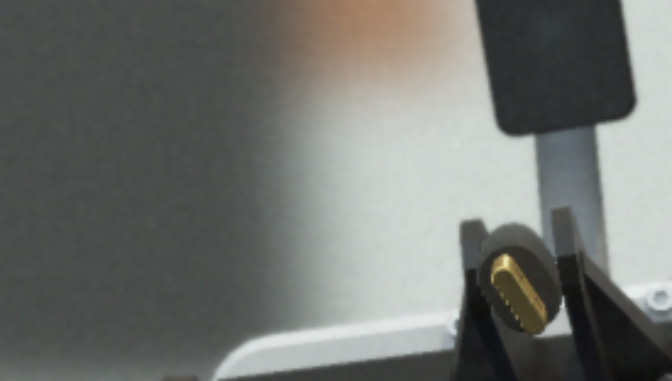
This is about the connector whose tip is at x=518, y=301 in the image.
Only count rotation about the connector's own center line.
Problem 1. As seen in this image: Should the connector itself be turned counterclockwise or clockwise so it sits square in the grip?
clockwise
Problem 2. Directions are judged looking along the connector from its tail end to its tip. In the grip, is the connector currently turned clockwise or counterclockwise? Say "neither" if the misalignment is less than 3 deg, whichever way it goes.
clockwise
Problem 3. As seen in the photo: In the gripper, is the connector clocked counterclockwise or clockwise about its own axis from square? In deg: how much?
24 deg counterclockwise
